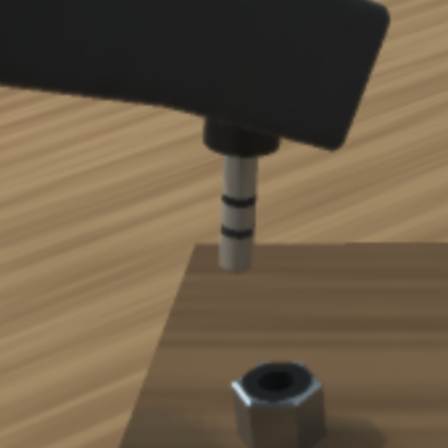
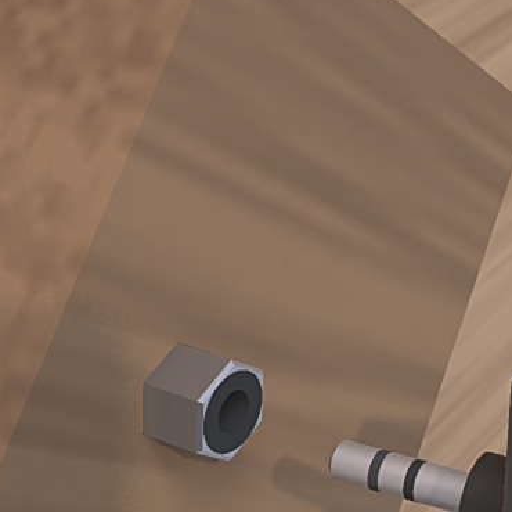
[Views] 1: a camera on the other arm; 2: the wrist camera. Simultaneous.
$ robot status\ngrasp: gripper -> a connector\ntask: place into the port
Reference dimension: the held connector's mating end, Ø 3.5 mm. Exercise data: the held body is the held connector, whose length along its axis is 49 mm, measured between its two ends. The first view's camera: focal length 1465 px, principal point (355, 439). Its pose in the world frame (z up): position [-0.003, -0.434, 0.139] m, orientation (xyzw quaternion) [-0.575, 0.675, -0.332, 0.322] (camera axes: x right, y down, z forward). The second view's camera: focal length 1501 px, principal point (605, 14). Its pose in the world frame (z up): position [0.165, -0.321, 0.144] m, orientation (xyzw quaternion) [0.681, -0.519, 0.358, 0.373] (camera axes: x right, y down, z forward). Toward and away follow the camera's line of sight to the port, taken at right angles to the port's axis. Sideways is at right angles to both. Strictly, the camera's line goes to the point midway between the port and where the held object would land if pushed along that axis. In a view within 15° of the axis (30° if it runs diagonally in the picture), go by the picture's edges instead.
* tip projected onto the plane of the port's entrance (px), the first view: (249, 385)
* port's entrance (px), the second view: (233, 411)
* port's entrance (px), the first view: (276, 381)
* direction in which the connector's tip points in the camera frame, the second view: [-0.93, -0.14, 0.33]
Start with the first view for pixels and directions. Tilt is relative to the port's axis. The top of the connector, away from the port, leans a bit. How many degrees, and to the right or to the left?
8° to the right
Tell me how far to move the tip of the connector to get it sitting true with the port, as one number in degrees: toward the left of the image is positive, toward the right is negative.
-8°
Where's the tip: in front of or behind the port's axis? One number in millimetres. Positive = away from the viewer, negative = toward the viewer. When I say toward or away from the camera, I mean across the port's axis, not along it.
-0.2
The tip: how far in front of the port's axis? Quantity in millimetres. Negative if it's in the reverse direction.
+0.2
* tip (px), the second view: (335, 458)
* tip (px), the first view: (236, 268)
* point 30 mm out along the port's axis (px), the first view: (251, 129)
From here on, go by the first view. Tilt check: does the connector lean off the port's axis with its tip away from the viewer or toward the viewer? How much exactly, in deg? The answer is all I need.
toward, 1°
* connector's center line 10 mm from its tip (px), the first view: (240, 180)
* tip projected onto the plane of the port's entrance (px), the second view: (211, 415)
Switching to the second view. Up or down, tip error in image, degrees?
Down 3°
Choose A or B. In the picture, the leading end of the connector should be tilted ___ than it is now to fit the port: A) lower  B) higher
B
